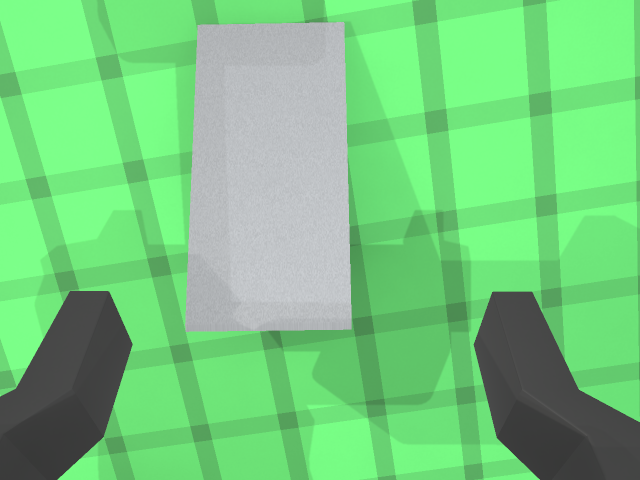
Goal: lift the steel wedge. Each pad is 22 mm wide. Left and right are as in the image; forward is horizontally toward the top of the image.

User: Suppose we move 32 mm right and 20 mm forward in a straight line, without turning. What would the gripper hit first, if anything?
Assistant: Nothing
